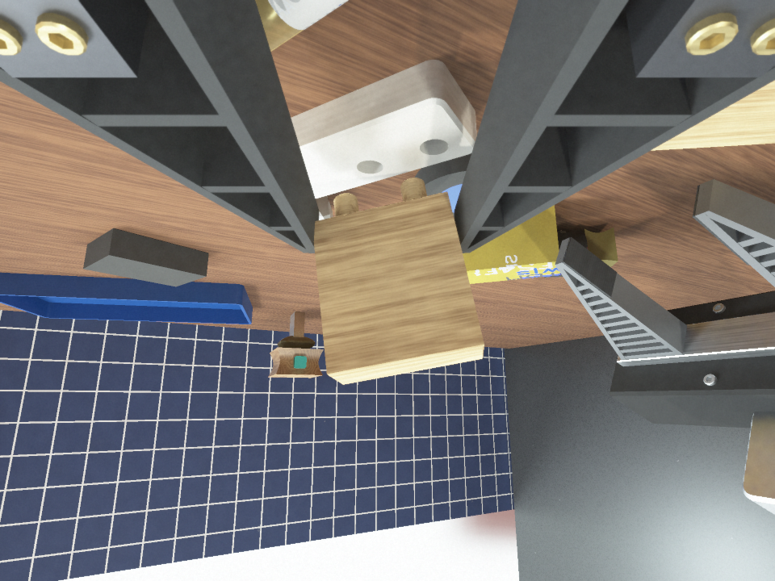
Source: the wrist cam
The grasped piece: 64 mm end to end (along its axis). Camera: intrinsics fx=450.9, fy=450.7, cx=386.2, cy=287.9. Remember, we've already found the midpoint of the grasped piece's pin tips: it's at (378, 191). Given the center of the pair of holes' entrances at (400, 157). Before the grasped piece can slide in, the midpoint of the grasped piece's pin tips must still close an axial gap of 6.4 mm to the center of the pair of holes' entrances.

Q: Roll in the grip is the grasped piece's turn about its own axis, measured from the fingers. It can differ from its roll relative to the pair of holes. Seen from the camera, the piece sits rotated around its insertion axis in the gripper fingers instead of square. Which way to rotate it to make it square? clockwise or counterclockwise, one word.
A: clockwise
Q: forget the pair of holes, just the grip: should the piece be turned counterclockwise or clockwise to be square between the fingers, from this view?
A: clockwise
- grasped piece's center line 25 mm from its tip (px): (388, 253)
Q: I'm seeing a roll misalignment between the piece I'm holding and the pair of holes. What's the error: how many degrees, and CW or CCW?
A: 22° CW
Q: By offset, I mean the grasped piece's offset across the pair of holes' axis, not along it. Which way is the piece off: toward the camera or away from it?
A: Away from the camera, 12.2 mm.
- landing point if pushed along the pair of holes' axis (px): (378, 175)
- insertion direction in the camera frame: [0.00, -0.97, 0.24]
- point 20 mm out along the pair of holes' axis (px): (401, 213)
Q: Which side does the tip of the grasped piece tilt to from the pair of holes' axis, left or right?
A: left
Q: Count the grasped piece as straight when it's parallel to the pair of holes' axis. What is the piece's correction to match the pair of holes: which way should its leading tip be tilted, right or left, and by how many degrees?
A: Right, 9 degrees
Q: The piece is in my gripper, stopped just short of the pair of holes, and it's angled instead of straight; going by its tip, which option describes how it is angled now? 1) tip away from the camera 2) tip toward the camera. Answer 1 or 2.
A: 1
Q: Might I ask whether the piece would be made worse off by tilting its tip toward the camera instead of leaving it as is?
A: No
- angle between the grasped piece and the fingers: 82°
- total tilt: 12°
